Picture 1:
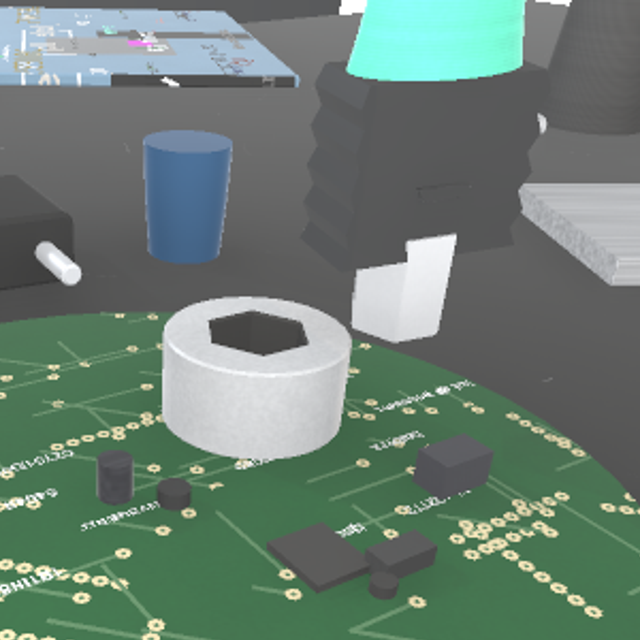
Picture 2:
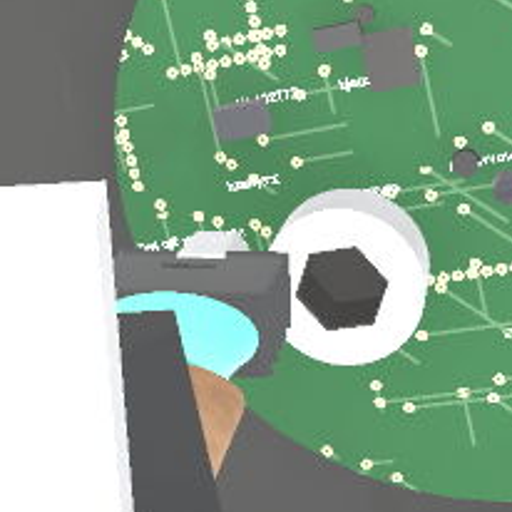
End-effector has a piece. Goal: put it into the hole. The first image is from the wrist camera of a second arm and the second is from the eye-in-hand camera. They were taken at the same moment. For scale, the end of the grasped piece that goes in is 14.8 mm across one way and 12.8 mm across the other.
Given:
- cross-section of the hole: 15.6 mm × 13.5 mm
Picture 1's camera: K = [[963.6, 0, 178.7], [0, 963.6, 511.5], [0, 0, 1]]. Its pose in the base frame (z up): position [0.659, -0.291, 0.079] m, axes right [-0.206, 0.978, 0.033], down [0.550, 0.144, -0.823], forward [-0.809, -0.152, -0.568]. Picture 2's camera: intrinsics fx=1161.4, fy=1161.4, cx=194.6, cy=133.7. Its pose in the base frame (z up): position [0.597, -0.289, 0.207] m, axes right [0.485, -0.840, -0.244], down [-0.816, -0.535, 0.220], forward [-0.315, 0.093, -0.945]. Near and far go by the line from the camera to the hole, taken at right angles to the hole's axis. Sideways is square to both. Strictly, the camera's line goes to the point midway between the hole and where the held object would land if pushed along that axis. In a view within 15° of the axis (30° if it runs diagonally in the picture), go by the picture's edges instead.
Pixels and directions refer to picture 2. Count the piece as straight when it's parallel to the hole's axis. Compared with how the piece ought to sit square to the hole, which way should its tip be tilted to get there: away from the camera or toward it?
Toward it

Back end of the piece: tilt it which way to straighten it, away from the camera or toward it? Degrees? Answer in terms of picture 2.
Away from the camera, 3.8°

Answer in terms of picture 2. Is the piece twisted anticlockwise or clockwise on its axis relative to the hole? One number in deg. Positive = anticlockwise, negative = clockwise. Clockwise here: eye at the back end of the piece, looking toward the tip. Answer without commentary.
-11.1

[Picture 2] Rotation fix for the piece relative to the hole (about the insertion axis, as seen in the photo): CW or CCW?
CCW
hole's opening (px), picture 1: (257, 332)
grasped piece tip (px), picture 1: (393, 321)
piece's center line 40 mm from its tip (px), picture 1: (440, 37)
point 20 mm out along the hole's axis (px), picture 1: (269, 197)
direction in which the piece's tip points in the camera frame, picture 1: [-0.01, 0.78, 0.62]
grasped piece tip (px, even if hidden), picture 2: (219, 266)
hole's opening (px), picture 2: (341, 289)
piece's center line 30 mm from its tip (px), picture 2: (181, 321)
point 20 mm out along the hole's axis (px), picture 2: (325, 333)
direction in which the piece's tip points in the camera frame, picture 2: [0.21, -0.17, 0.96]
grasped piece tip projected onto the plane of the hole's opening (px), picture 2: (219, 265)
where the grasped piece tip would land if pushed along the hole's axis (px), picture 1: (392, 324)
